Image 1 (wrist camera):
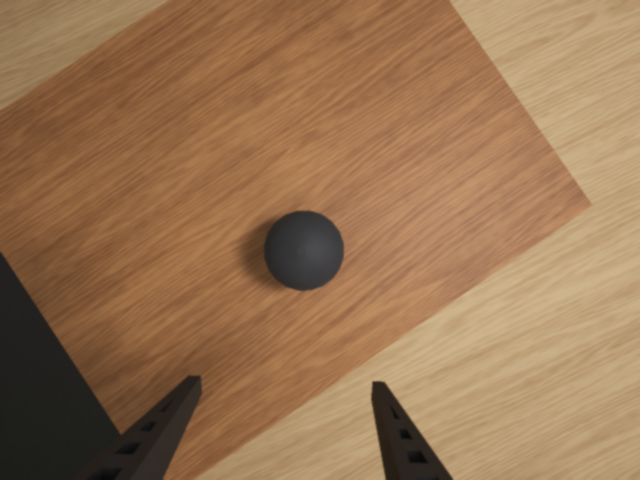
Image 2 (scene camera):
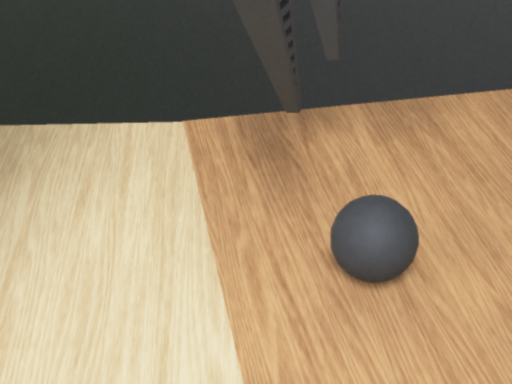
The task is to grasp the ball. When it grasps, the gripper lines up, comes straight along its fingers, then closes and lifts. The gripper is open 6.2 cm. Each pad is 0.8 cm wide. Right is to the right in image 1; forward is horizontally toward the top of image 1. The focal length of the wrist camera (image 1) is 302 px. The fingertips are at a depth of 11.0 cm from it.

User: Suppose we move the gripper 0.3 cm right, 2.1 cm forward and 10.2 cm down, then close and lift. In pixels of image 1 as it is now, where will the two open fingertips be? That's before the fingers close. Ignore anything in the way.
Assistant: (262, 289) and (350, 291)

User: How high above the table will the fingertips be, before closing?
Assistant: 3.0 cm

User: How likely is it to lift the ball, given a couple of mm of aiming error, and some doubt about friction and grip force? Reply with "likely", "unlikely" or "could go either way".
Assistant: unlikely

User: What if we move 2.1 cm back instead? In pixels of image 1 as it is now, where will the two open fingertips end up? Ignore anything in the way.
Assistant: (201, 443) and (371, 448)

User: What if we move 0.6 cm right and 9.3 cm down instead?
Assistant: (263, 322) and (355, 324)
